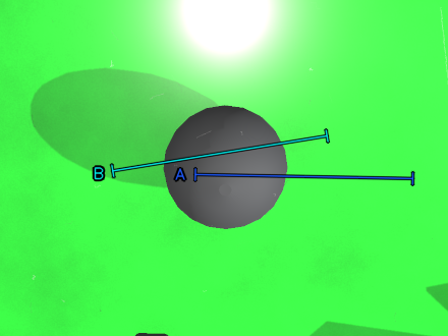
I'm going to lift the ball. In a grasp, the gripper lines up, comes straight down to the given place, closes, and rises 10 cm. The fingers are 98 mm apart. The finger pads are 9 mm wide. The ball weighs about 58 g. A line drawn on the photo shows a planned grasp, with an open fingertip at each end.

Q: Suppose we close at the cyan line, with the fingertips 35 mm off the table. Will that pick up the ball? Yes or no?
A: Yes
